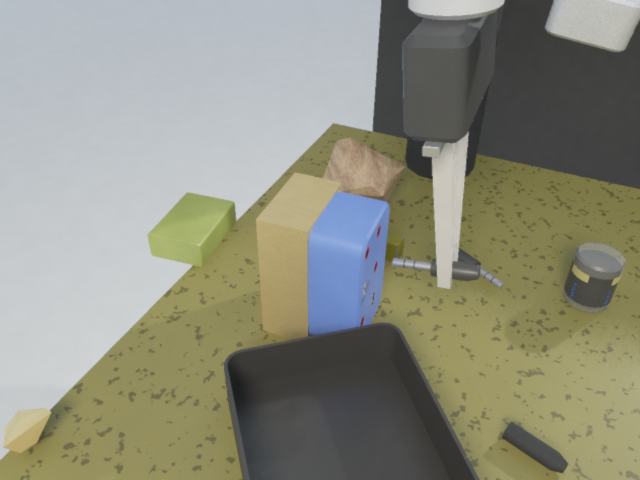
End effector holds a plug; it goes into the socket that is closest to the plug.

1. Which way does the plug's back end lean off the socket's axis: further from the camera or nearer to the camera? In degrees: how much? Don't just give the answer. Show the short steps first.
If it were straight, the plug would be seen about 81° from end-on
It's seen about 72° from end-on
Its back end leans 81 - 72 = 9° nearer to the camera, so its tip points further from the camera
Answer: Nearer, 9 degrees
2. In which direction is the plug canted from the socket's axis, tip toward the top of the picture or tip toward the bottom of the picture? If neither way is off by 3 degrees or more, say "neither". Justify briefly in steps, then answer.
Tip at (392, 262)
50 mm back along its center line: (460, 271)
If it were straight, that would be at (460, 278)
The difference has a component of 7.4 px toward the top of the picture
At about 1.41 px/mm, that's 7.4 / 1.41 = 5.2 mm
Its back end leans asin(5.2 / 50) = 6° that way, so its tip points toward the bottom of the picture
Answer: Down
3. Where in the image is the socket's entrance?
(375, 266)
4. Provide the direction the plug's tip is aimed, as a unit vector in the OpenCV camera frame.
[-0.90, -0.11, 0.42]
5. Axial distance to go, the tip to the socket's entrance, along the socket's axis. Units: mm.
12.6 mm
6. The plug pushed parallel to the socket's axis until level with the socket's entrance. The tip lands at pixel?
(376, 257)
